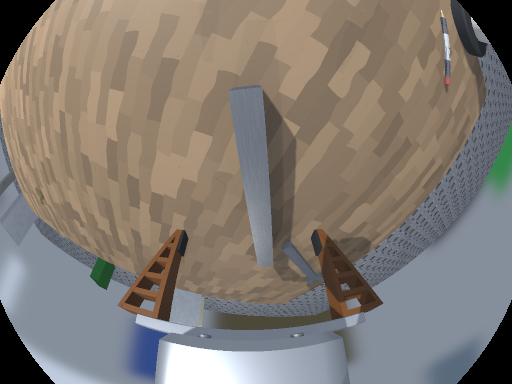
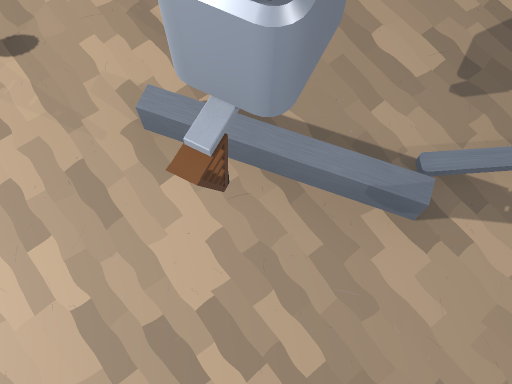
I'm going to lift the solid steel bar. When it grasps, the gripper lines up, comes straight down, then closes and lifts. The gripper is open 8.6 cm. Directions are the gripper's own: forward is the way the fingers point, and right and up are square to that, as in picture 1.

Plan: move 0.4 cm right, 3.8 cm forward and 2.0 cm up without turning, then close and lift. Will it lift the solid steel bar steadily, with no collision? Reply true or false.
false

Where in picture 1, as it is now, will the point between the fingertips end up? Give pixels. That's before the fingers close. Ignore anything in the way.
[254, 177]

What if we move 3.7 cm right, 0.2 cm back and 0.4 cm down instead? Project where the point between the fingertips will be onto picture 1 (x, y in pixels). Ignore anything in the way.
[302, 240]

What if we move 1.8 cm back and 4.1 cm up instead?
[249, 211]
